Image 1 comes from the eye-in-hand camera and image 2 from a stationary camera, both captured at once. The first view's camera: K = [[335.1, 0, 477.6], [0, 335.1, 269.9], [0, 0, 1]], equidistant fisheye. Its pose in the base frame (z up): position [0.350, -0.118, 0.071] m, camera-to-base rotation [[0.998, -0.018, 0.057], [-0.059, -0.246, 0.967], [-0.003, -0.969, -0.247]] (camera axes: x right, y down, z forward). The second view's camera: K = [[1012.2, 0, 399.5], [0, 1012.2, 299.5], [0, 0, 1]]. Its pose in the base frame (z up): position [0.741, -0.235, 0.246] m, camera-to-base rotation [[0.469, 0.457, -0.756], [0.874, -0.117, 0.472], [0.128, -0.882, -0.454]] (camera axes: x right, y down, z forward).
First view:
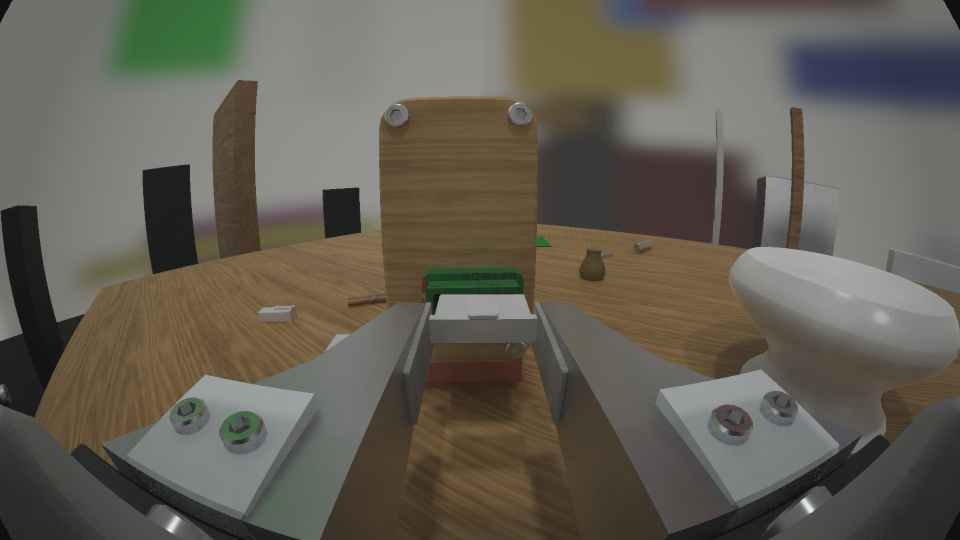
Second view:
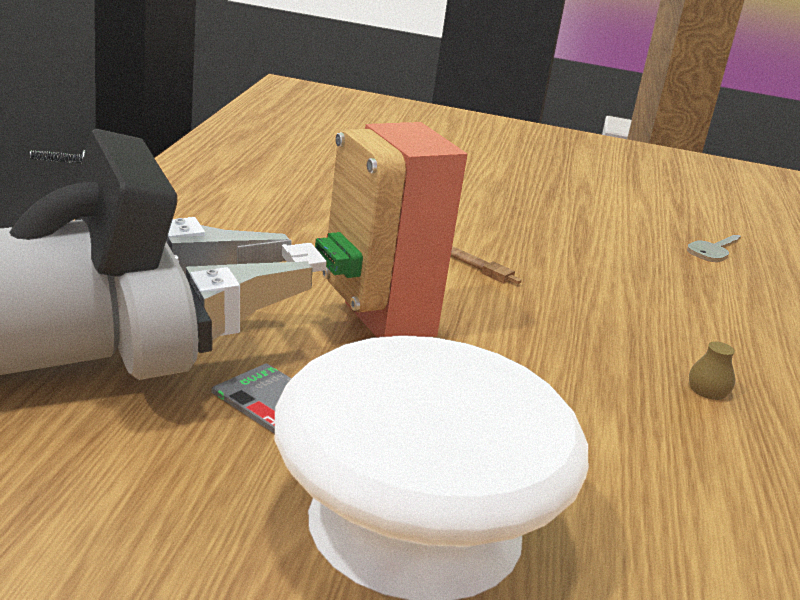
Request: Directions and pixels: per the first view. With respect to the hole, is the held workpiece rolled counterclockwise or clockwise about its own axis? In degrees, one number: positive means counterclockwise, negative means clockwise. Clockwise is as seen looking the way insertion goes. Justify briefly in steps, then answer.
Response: Across its leading end, its midline runs from (440, 303) to (524, 303)
Matched to the hole, that would run from (440, 303) to (524, 303)
So it's rolled about 0°
So: 0

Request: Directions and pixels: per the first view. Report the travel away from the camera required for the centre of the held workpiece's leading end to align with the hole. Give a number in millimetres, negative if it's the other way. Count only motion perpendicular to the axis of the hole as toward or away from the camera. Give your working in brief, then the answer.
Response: The first view: leading end at (482, 303), hole at (474, 303)
The second view: leading end at (318, 256), hole at (324, 256)
Let g be the gap along the axis, d the offset away from the first view's camera, and s the offset to the right in the first view
s ≈ 2.0 mm
In the first view it looks 0.2 mm out along the axis: 0.34 g + 0.94 d - 0.03 s = 0.2
In the second view it looks 3.0 mm out along the axis: 0.92 g + 0.14 d - 0.38 s = 3.0
Solving: g = 4.3 mm, d = -1.3 mm
So: 1.3

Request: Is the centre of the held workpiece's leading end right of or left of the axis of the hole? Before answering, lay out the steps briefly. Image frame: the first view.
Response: Leading end at (482, 303), hole at (474, 303)
Gap along the axis ≈ 4.3 mm
Pushed straight in, it lands at (481, 297)
Its miss has a component of 7.9 px right
Scale that way ≈ 3.91 px/mm
Offset = 7.9 / 3.91 = 2.0 mm
So: Right

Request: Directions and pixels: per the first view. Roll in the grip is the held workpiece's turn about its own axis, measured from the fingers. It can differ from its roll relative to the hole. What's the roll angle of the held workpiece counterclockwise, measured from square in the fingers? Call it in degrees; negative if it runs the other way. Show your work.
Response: Across its leading end, its midline runs from (440, 303) to (524, 303)
Square in the fingers, that would run from (440, 303) to (524, 303)
So it's rolled about 0°
So: 0

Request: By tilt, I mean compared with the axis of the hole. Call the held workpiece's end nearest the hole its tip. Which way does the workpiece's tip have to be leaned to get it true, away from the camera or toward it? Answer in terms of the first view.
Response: Away
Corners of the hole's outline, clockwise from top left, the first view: (432, 294), (514, 292), (514, 312), (433, 313)
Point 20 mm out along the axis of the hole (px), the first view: (477, 337)
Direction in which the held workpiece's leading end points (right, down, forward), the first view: [0.00, -0.31, 0.95]
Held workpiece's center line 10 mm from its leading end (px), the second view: (298, 259)
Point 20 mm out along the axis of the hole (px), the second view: (285, 260)
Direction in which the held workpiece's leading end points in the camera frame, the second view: [0.90, -0.15, 0.40]
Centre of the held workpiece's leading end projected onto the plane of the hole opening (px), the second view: (326, 255)
